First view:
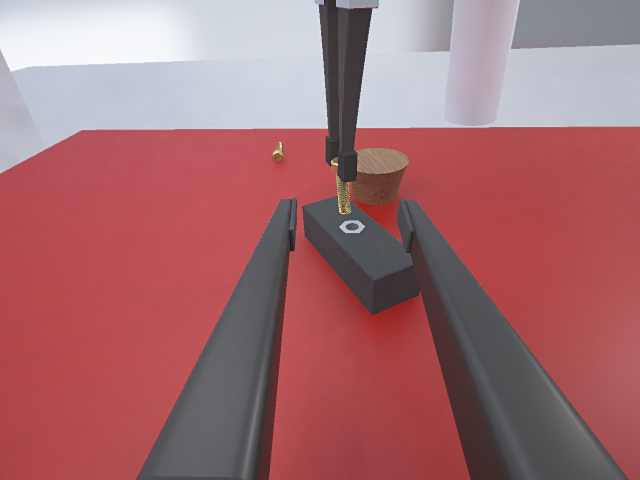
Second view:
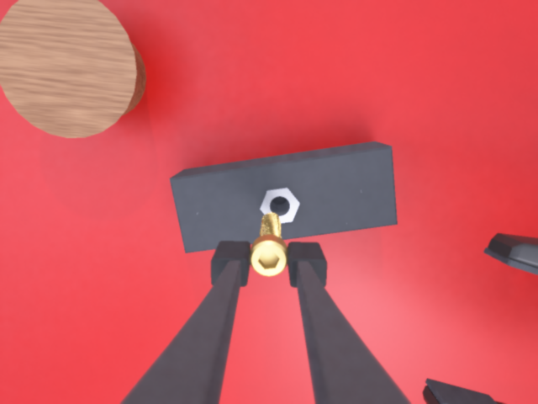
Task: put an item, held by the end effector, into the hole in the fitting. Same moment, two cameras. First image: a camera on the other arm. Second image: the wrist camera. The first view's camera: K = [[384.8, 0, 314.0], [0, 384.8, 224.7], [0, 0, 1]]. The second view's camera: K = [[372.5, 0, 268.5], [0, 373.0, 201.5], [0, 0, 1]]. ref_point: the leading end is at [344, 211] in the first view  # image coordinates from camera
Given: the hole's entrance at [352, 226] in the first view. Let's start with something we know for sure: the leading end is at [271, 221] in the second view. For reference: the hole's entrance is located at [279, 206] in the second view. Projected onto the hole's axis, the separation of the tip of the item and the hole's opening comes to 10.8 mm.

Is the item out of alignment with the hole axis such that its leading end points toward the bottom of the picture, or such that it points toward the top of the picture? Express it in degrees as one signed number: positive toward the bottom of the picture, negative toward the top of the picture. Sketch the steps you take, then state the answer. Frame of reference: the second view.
Leading end at [271, 221]
30 mm back along its center line: [269, 250]
If it were straight, that would be at [270, 246]
The difference has a component of 4.2 px toward the bottom of the picture
At about 2.81 px/mm, that's 4.2 / 2.81 = 1.5 mm
Its back end leans asin(1.5 / 30) = 3° that way, so its leading end points toward the top of the picture
Final answer: -3
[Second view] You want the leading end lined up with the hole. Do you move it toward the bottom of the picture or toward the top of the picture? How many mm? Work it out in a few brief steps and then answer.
Leading end at [271, 221], hole at [279, 206]
Gap along the axis ≈ 10.8 mm
Pushed straight in, it lands at [271, 214]
Its miss has a component of 8.0 px toward the bottom of the picture
Scale that way ≈ 2.2 px/mm
Offset = 8.0 / 2.2 = 3.6 mm
Final answer: 3.6 mm up
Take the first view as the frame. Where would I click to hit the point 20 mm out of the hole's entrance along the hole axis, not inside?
[352, 201]
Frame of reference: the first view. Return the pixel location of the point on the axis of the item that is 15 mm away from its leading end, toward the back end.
[343, 191]
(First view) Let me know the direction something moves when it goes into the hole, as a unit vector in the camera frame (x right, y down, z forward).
[0.06, 0.84, 0.54]
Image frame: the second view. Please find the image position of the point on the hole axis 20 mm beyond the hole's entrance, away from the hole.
[280, 218]
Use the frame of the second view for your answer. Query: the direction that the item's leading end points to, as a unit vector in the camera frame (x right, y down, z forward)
[0.03, -0.28, 0.96]
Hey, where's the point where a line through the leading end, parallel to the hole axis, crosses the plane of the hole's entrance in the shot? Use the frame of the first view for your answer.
[345, 225]
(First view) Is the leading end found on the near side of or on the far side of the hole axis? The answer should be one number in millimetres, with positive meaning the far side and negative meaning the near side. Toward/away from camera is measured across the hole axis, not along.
2.1
